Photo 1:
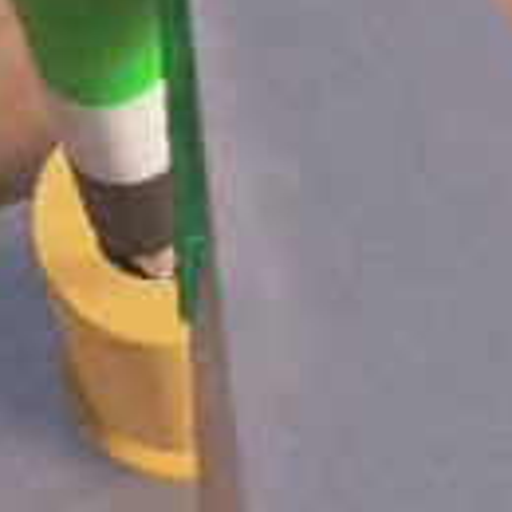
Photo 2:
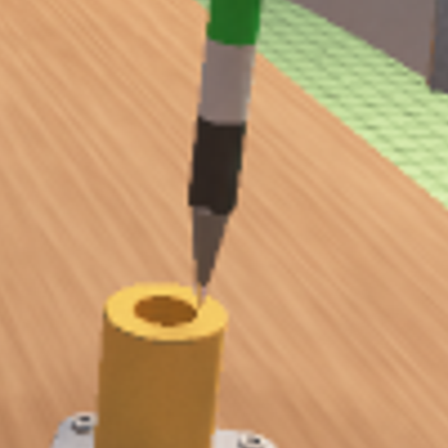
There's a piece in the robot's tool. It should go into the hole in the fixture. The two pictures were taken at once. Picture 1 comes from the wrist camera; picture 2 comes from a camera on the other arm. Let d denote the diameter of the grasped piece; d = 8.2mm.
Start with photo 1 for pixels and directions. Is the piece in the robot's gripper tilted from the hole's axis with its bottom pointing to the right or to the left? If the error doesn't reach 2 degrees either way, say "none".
none

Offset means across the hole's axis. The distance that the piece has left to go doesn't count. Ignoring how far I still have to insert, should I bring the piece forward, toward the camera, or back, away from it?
I should bring it back.

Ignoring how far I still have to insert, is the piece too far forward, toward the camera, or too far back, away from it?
It's too far forward.

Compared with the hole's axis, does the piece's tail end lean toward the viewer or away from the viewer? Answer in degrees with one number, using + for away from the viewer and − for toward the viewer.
-1

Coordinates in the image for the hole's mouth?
(156, 214)

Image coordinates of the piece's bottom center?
(162, 277)

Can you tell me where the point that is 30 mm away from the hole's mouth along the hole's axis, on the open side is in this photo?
(131, 69)

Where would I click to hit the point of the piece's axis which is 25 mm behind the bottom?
(136, 176)

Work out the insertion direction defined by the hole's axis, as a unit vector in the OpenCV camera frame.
[0.13, 0.47, 0.87]

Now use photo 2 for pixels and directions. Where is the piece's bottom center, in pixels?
(199, 307)

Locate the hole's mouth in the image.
(165, 310)

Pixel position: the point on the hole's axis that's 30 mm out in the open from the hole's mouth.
(179, 150)

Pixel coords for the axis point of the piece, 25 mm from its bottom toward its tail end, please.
(215, 175)

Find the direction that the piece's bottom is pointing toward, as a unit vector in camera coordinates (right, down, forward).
[-0.12, 0.90, 0.43]

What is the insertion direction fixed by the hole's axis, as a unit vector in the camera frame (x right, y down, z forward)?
[-0.10, 0.91, 0.41]

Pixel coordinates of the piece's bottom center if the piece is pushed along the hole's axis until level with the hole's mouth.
(198, 318)

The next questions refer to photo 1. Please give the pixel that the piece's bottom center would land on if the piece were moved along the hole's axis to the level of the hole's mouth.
(164, 285)
